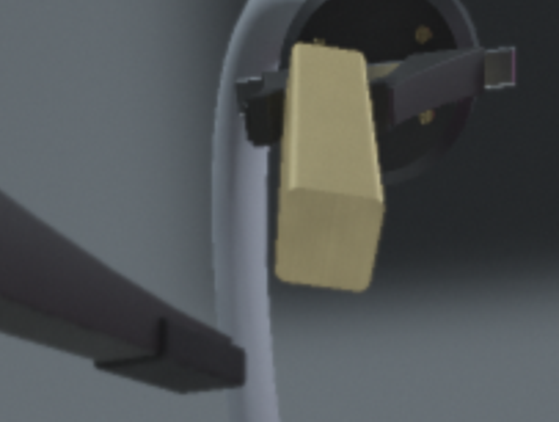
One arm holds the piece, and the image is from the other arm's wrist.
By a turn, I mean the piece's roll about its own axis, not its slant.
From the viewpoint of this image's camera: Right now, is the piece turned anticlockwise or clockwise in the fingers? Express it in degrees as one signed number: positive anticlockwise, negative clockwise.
-17
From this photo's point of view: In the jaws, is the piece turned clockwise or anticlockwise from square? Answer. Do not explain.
clockwise
